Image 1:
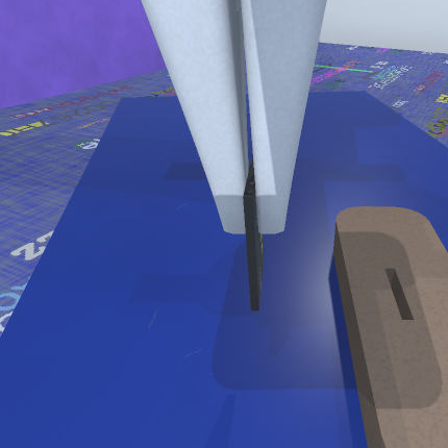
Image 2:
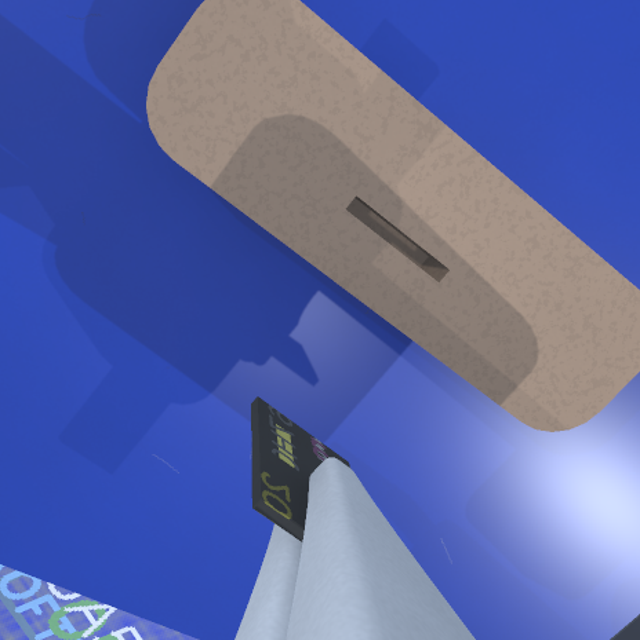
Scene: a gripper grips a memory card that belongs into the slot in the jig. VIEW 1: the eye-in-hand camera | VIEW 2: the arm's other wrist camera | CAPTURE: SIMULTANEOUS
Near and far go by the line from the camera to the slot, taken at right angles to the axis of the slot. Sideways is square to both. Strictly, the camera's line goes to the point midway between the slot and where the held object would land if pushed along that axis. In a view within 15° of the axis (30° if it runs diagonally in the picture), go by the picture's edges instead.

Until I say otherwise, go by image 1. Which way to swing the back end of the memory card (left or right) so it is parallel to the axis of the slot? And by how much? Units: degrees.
1° right
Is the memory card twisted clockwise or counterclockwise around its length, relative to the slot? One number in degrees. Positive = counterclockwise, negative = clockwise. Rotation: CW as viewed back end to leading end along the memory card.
-1
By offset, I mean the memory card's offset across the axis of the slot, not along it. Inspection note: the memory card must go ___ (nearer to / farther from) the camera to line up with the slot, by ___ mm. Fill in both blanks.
Farther from, 13.5 mm
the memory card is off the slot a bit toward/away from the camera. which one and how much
toward, 13.5 mm
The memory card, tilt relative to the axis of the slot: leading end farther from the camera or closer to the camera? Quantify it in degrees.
1° closer
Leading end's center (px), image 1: [258, 283]
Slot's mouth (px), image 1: [398, 292]
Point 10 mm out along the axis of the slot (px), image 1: [403, 265]
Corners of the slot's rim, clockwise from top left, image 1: [384, 268], [394, 268], [413, 319], [402, 319]
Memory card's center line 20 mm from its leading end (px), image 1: [254, 220]
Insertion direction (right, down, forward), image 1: [-0.02, 0.81, 0.58]
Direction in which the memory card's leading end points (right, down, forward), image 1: [0.00, 0.83, 0.56]
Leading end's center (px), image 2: [300, 432]
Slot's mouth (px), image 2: [398, 240]
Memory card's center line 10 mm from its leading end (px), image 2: [305, 461]
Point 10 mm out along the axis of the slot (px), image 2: [414, 250]
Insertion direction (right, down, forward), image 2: [-0.03, -0.24, 0.97]
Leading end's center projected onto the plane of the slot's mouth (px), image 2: [295, 412]
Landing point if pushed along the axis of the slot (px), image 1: [259, 306]
